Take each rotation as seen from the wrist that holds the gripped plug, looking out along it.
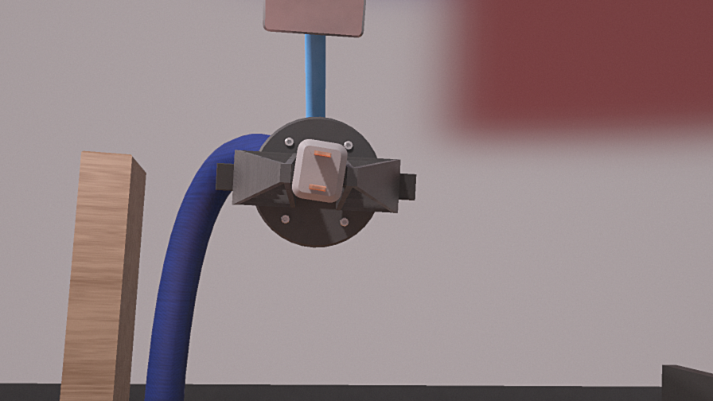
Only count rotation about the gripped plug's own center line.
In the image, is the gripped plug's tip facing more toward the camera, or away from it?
toward
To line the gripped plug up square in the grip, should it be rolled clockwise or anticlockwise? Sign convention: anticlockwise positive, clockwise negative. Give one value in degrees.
-6
